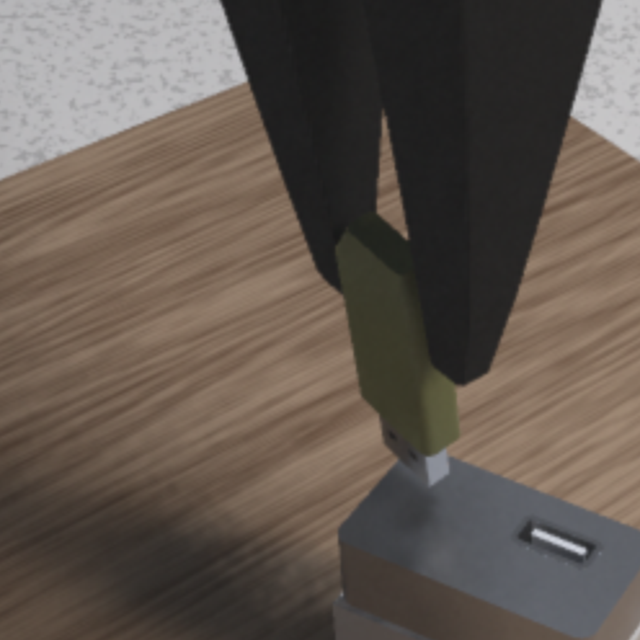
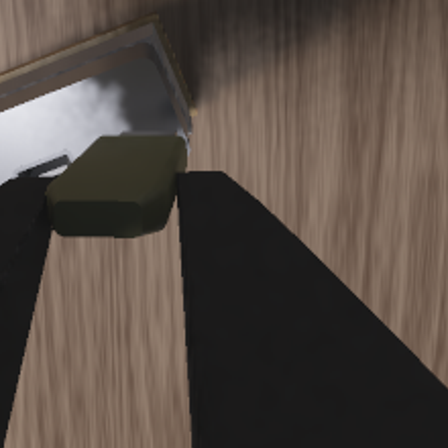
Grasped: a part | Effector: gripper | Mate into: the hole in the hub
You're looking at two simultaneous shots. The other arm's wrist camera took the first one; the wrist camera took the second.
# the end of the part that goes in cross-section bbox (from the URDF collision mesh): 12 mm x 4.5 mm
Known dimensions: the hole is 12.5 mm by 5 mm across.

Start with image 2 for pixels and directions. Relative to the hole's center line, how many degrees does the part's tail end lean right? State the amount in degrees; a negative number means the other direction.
-9

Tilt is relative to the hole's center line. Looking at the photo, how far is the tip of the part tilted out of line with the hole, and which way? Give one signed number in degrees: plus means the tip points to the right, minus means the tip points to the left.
9°

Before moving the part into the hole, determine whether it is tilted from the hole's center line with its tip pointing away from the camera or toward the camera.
Away

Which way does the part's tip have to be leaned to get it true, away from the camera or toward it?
Toward

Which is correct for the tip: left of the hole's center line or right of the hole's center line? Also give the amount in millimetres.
Right, 21 mm

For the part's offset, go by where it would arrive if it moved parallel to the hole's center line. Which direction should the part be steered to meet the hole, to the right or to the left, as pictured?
It should be steered to the left.

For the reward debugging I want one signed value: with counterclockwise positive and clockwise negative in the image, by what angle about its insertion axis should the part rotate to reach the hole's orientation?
20°

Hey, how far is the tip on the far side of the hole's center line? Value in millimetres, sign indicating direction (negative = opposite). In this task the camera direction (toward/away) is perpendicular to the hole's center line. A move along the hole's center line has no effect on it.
-15
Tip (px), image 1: (416, 458)
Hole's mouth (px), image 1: (556, 541)
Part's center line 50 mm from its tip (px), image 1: (388, 256)
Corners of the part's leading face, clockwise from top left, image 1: (382, 443), (404, 429), (450, 473), (429, 488)
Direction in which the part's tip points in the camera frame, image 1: [-0.03, 0.55, 0.84]
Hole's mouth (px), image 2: (46, 172)
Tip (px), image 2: (149, 141)
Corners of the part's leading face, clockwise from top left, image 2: (121, 130), (177, 130), (177, 151), (122, 151)
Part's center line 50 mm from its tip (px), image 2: (101, 212)
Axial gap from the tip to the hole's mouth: 7 mm
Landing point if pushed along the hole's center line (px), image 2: (150, 129)
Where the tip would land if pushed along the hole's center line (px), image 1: (417, 490)
